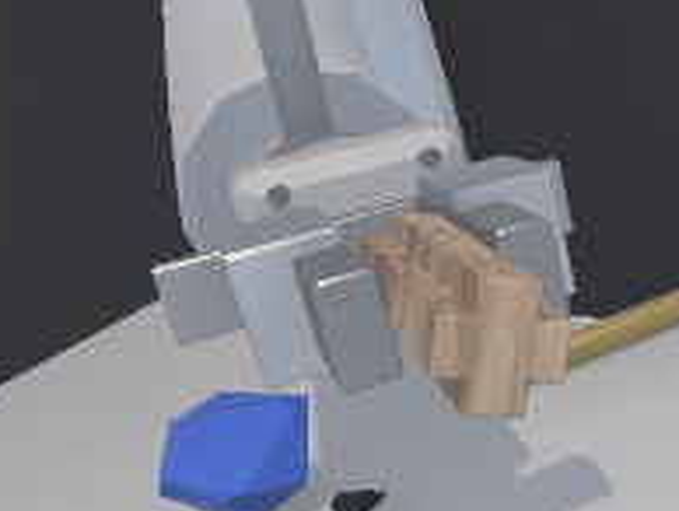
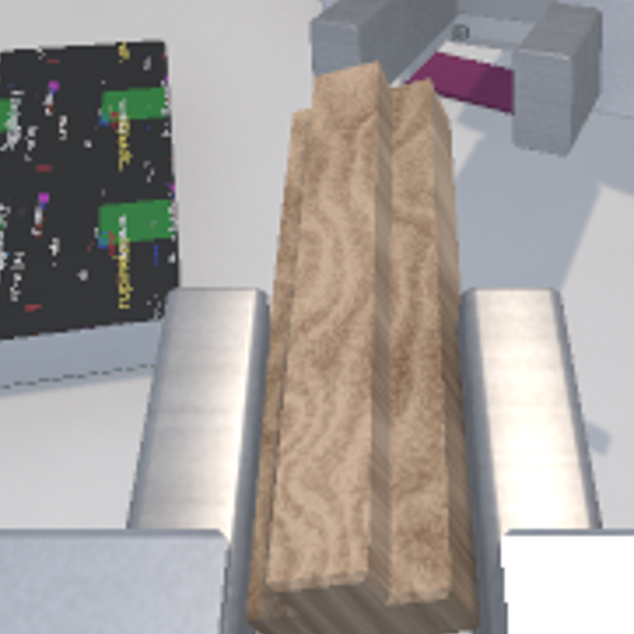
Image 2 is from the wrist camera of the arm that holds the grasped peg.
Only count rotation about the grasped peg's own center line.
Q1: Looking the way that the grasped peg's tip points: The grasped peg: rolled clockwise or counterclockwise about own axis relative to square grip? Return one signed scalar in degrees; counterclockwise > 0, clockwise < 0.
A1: +21
